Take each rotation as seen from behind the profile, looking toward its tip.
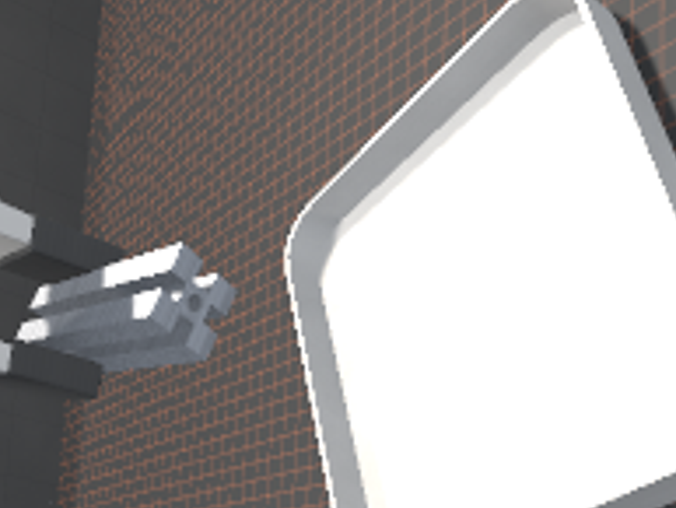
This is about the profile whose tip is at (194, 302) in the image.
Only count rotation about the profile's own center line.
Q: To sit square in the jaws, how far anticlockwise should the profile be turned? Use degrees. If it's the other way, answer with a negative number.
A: -17
